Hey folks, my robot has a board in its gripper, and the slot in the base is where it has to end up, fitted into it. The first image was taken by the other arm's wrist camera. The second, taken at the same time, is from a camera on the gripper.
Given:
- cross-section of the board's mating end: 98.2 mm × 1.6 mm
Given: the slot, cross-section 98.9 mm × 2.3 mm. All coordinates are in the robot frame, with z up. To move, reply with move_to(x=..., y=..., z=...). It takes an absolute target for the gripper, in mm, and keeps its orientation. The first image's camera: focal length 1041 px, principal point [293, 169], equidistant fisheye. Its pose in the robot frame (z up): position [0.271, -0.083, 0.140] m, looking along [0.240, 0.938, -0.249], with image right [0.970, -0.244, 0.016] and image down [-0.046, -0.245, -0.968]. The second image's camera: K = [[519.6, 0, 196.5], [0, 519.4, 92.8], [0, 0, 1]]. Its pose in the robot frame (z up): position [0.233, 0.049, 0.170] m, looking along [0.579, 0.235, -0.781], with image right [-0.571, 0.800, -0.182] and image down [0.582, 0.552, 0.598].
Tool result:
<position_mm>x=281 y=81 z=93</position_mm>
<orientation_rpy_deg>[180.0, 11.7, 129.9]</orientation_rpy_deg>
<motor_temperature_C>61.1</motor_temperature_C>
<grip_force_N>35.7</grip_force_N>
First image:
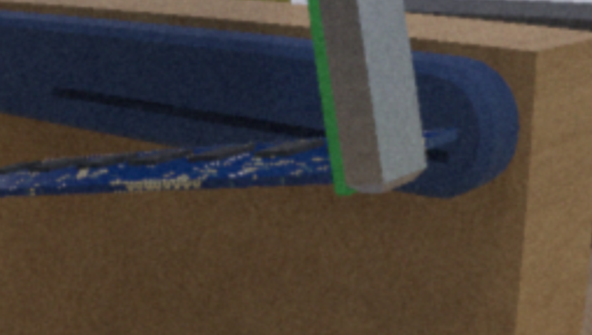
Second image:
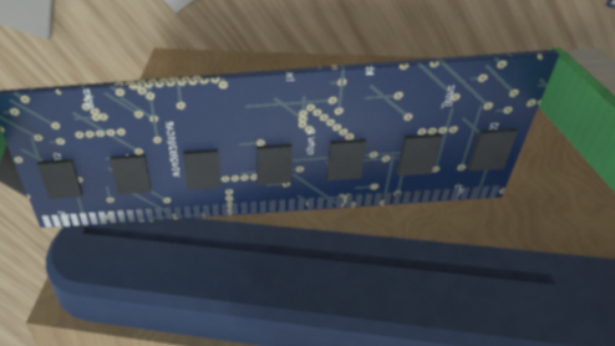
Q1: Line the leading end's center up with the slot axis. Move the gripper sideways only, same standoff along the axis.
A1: move_to(x=277, y=86, z=97)
